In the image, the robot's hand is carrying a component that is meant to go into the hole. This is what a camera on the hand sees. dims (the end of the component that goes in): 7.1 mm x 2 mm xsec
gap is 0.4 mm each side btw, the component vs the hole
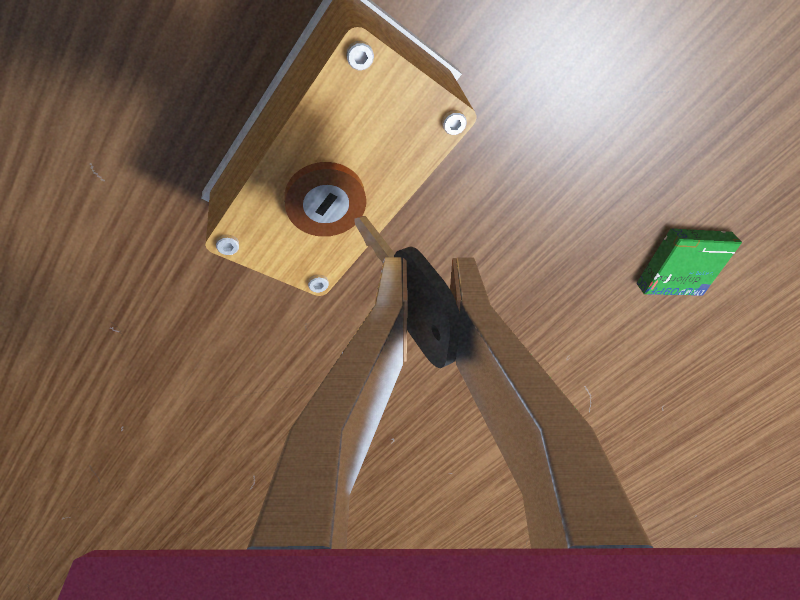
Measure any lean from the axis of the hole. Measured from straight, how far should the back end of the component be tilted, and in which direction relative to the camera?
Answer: 5.9°, toward the camera
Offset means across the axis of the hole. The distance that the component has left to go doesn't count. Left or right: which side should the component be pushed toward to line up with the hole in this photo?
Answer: left
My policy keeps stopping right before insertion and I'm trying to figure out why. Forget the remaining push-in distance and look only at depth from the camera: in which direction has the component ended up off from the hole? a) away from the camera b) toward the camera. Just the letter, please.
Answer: a
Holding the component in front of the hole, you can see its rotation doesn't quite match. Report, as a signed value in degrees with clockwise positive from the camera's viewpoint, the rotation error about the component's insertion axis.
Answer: -38.4 degrees
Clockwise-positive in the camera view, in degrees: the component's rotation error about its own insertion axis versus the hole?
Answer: -38.4°
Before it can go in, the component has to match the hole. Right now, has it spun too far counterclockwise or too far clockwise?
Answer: counterclockwise
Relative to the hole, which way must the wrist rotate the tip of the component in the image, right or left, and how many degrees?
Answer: Right, 18.0 degrees
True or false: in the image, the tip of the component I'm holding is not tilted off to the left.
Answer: False
